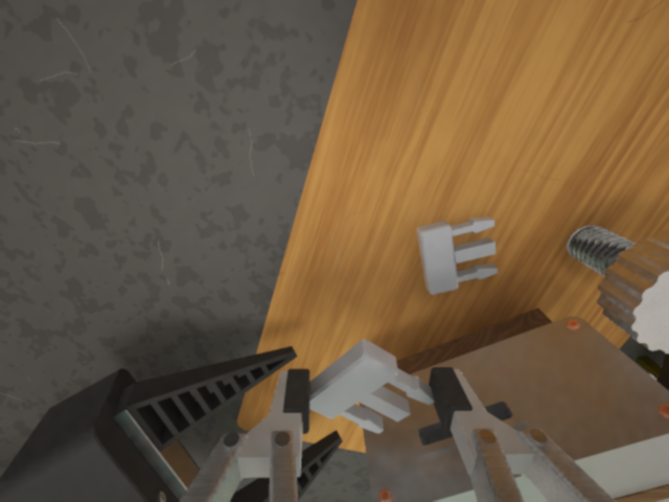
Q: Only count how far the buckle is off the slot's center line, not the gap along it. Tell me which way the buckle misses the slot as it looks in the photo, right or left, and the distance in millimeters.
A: Left, 18.8 millimeters
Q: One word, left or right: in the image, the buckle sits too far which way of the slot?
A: left
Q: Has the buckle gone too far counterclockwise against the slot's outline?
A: No
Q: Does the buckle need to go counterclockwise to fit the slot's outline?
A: Yes
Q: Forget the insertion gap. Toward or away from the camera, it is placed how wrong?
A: Too far away from the camera
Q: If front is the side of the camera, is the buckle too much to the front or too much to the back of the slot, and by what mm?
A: Too much to the back, 5.7 mm.
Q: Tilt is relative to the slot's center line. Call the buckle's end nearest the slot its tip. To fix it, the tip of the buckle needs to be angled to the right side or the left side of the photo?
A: It needs to be angled to the left side.
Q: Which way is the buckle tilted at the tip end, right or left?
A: Right
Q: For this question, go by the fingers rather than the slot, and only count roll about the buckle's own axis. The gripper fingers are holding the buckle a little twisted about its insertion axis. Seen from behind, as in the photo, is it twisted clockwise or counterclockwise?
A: Clockwise
